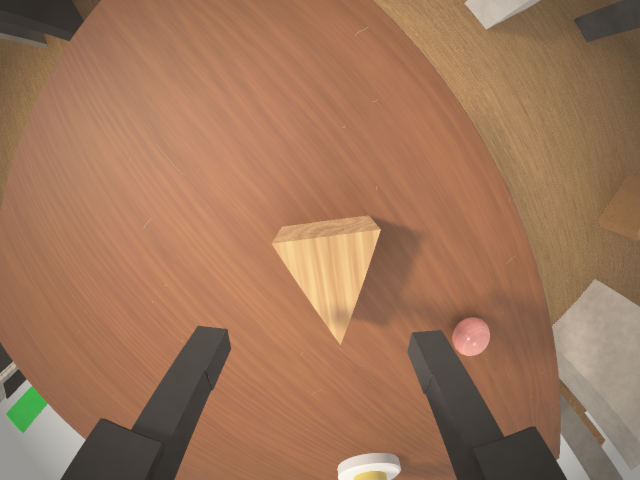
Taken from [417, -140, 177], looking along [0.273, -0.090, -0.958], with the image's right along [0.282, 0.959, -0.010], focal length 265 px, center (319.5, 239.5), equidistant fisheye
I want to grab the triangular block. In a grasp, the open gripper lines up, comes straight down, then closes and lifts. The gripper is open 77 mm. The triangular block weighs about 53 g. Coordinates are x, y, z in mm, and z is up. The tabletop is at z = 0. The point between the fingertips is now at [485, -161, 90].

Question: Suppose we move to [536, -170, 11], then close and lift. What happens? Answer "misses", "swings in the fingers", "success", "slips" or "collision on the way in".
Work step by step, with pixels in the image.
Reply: Open fingertips: [278, 329] and [377, 330]
Their height above the table: 11 mm
Way in: clear.
Between the pads: nothing. They close 3 mm to the side of it.
Answer: misses

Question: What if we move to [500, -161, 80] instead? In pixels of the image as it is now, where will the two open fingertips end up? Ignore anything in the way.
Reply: [248, 350] and [406, 351]

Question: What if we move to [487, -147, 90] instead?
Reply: [260, 338] and [439, 336]
